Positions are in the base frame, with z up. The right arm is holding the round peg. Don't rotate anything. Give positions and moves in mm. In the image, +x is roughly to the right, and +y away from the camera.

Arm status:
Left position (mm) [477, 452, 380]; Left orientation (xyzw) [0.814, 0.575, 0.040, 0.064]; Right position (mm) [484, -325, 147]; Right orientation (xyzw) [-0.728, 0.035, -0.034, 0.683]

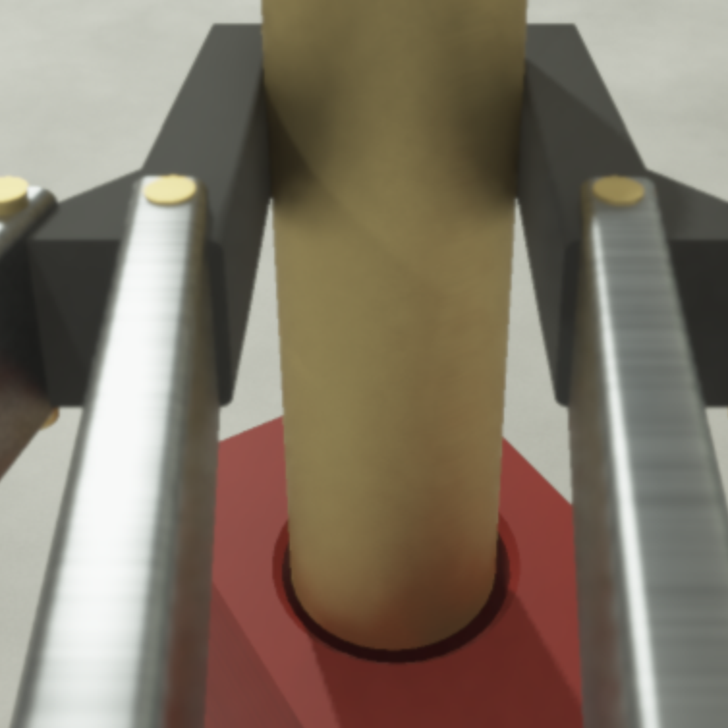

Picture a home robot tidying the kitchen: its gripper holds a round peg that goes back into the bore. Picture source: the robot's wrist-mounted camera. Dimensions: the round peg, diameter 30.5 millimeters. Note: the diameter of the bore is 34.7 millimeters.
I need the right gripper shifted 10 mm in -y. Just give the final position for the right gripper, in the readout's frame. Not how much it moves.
[484, -335, 147]
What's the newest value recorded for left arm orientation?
[0.814, 0.575, 0.040, 0.064]
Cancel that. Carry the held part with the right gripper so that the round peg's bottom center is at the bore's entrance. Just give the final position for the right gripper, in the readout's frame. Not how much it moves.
[485, -323, 146]
